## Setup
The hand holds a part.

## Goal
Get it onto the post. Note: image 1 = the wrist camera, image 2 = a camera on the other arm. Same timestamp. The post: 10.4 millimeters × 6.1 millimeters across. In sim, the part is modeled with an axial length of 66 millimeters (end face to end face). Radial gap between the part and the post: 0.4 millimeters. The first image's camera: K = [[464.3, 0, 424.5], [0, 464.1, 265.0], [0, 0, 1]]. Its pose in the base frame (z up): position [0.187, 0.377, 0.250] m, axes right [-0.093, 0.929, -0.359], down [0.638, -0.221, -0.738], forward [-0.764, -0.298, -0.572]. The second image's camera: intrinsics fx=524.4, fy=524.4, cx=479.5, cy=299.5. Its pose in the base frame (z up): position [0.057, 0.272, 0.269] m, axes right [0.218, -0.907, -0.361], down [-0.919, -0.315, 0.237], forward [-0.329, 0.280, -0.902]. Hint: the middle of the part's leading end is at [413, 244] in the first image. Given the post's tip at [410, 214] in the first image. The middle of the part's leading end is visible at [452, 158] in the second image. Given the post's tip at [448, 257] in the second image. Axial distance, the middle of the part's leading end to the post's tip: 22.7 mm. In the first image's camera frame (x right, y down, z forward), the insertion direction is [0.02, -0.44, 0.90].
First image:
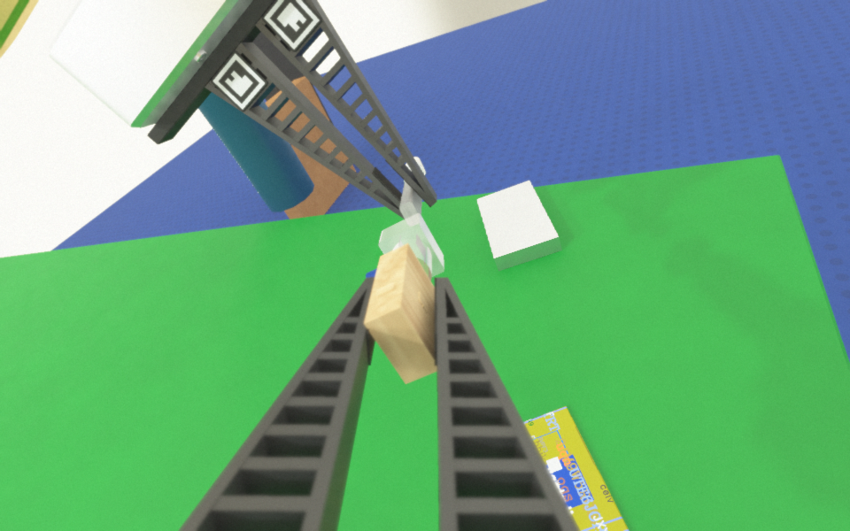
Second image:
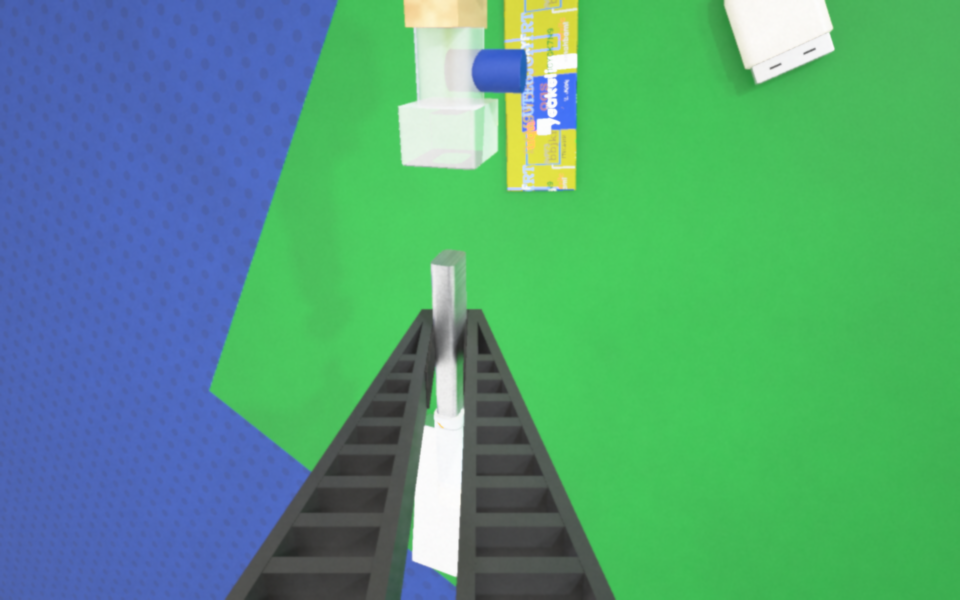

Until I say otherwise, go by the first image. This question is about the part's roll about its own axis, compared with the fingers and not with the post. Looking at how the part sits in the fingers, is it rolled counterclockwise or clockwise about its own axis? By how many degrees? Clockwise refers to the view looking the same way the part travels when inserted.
Counterclockwise, 27.5°
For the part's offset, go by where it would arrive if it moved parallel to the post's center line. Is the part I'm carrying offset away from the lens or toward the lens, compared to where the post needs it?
It's offset away from the lens.
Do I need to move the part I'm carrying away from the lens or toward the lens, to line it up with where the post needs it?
I need to move it toward the lens.
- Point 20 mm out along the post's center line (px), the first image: [407, 232]
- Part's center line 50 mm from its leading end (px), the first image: [406, 314]
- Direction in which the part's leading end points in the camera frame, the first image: [0.02, -0.44, 0.90]
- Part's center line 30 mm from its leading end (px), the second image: [448, 7]
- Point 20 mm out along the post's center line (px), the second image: [446, 174]
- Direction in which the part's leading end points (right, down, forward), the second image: [0.00, 0.89, 0.45]
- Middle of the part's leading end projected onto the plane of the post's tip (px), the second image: [454, 251]
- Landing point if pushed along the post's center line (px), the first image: [415, 223]
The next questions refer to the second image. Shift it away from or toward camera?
Toward
